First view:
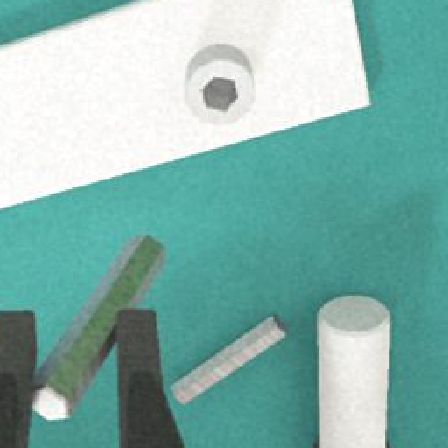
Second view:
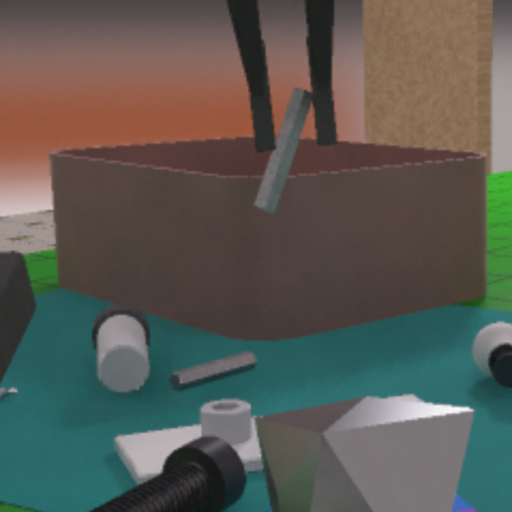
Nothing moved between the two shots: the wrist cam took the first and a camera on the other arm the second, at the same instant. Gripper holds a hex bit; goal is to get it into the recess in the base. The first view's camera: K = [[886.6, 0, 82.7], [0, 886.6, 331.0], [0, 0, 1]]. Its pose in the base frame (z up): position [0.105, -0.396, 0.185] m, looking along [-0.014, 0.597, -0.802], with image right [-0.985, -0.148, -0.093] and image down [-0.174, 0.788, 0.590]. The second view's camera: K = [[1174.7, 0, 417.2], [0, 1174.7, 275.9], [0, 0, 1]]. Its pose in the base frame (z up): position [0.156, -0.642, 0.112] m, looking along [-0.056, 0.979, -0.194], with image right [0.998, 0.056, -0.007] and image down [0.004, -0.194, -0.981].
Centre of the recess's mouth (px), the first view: (220, 93)
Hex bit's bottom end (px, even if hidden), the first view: (148, 249)
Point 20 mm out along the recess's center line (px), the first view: (223, 135)
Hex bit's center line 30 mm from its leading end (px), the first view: (61, 381)
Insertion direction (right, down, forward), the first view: [0.09, -0.59, 0.80]
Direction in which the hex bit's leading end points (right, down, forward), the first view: [0.43, -0.64, 0.64]
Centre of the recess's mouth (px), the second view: (225, 406)
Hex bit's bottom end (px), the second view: (263, 210)
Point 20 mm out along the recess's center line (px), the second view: (222, 336)
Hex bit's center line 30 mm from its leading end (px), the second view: (298, 106)
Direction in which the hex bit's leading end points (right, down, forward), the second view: [-0.32, 0.95, 0.02]
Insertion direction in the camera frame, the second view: [0.01, 0.98, 0.19]
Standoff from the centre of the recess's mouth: 54.4 mm
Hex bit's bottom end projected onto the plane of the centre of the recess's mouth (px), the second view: (270, 400)
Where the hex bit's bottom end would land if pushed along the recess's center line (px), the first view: (157, 111)

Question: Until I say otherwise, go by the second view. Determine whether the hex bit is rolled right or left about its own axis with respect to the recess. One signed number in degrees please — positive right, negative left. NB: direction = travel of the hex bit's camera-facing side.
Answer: -18

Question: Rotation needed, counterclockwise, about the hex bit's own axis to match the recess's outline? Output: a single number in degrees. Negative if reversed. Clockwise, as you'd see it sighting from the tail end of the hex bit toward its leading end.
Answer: 18

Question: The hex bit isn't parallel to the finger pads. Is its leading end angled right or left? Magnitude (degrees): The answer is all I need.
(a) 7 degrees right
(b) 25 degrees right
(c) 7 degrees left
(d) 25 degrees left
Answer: d

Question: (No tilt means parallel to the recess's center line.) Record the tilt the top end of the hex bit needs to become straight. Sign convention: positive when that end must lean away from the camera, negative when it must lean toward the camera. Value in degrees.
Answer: -7°

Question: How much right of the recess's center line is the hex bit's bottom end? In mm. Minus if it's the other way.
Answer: 12.5

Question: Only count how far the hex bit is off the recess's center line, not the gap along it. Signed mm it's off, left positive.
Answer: -12.5 mm

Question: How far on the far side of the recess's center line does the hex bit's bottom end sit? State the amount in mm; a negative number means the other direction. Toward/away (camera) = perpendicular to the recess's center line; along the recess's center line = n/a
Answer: 3.3

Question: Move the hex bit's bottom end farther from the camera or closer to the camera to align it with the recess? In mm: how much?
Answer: Closer, 3.3 mm

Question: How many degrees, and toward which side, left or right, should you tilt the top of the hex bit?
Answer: 21 degrees, left
